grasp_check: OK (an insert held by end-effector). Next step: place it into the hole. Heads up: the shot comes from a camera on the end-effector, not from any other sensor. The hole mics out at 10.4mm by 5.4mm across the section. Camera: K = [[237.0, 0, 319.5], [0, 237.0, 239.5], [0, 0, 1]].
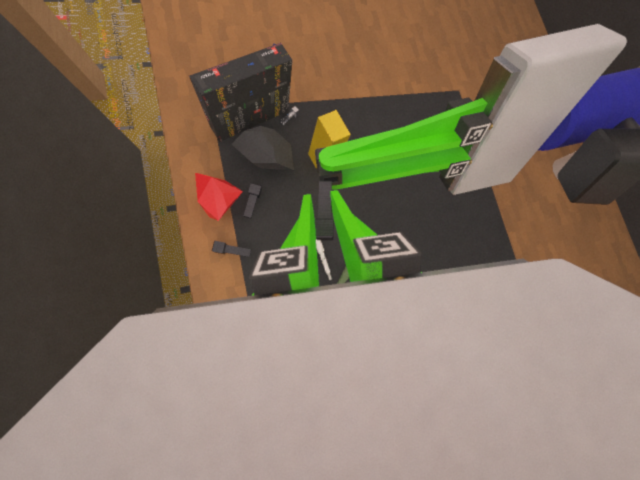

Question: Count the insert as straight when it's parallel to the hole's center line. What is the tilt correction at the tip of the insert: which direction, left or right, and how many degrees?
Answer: Left, 8°
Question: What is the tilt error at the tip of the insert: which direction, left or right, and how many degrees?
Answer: Right, 8°
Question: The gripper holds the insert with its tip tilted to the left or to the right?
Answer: The tip is tilted to the right.
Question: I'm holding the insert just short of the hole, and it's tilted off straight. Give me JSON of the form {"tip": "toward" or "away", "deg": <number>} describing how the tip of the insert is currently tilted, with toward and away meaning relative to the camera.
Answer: {"tip": "toward", "deg": 18}
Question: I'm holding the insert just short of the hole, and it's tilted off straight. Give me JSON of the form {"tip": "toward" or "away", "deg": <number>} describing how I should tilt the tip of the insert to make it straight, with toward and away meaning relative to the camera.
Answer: {"tip": "away", "deg": 18}
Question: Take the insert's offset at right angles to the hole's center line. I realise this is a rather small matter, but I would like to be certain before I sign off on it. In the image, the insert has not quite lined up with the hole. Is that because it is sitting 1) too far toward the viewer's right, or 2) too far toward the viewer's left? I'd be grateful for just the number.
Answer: 2
